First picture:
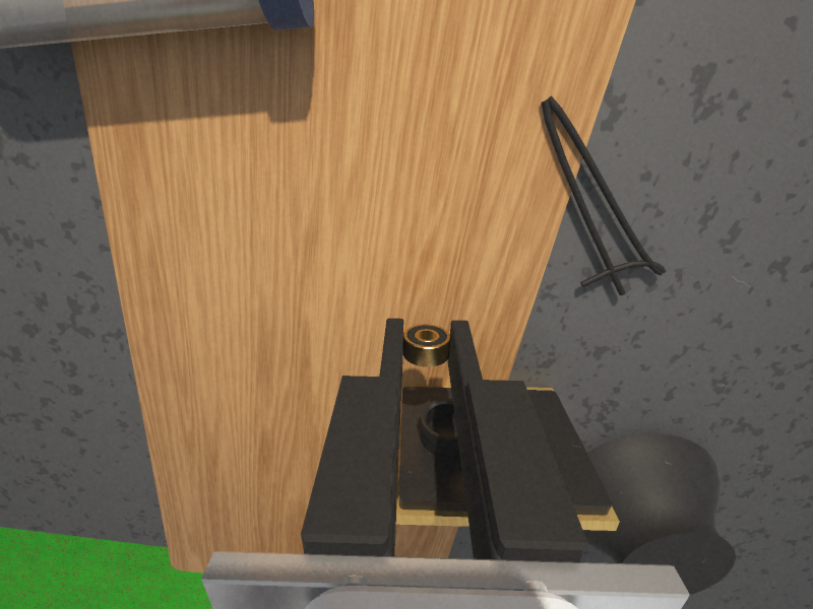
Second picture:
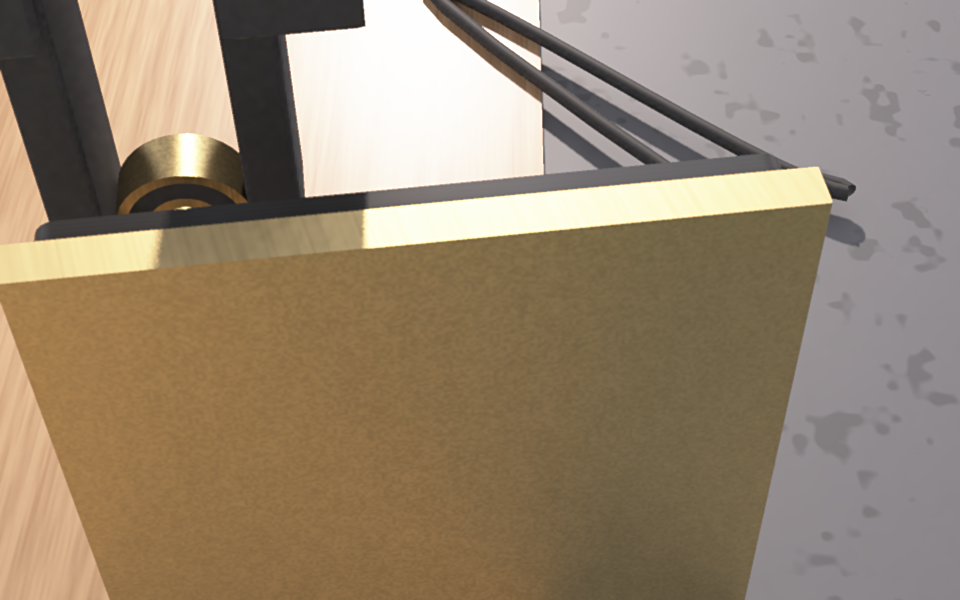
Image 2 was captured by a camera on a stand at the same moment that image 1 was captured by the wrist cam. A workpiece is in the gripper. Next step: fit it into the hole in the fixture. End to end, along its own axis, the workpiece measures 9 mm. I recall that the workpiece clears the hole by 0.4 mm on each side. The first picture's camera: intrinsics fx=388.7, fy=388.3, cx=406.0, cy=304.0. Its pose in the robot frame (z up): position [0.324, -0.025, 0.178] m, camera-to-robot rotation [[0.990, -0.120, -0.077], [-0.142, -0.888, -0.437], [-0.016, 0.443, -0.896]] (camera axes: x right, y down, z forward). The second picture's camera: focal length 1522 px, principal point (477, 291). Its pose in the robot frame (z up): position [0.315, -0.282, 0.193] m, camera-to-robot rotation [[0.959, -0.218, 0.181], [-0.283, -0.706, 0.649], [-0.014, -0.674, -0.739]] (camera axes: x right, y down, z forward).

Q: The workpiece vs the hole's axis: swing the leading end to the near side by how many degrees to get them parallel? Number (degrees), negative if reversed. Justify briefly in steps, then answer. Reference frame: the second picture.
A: Leading end at (186, 226)
10 mm back along its center line: (186, 179)
If it were straight, that would be at (186, 179)
The difference has a component of 0.0 px to the far side
At about 4.87 px/mm, that's 0.0 / 4.87 = 0.0 mm
Its rear end leans asin(0.0 / 10) = 0° that way
=> 0

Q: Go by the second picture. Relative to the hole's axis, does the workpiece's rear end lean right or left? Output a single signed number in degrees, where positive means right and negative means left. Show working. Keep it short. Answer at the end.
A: Leading end at (186, 226)
10 mm back along its center line: (186, 179)
If it were straight, that would be at (186, 179)
The difference has a component of 0.0 px left
At about 6.75 px/mm, that's 0.0 / 6.75 = 0.0 mm
Its rear end leans asin(0.0 / 10) = 0° that way
=> 0

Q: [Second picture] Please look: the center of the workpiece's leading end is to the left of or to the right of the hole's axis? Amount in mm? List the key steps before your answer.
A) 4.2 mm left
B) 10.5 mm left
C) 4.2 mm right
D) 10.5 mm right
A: Leading end at (186, 226), hole at (264, 326)
Gap along the axis ≈ 28.5 mm
Pushed straight in, it lands at (185, 375)
Its miss has a component of 80.2 px left
Scale that way ≈ 7.67 px/mm
Offset = 80.2 / 7.67 = 10.5 mm
=> B

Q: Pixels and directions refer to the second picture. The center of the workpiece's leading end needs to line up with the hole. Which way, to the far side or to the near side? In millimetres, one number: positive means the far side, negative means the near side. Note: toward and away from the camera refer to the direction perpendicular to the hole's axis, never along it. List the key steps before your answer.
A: The second picture: leading end at (186, 226), hole at (264, 326)
The first picture: leading end at (426, 353), hole at (449, 417)
Let g be the gap along the axis, d the offset away from the second picture's camera, and s the offset to the right in the second picture
s ≈ -10.5 mm
In the second picture it looks 15.1 mm out along the axis: 0.75 g - 0.66 d - 0.02 s = 15.1
In the first picture it looks 25.5 mm out along the axis: 0.74 g + 0.65 d + 0.18 s = 25.5
Solving: g = 28.4 mm, d = 9.8 mm
=> -9.8
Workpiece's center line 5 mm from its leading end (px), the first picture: (426, 343)
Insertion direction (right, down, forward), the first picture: [-0.02, 0.90, 0.44]
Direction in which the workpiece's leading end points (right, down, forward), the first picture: [-0.02, 0.90, 0.44]
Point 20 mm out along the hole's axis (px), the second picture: (260, 219)
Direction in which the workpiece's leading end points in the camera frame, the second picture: [0.12, 0.73, -0.67]
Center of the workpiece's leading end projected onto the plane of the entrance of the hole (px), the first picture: (423, 404)

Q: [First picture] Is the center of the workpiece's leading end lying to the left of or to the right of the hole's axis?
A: Left

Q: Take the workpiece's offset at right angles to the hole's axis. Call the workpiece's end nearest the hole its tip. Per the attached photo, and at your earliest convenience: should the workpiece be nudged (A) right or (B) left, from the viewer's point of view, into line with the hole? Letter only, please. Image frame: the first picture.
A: A
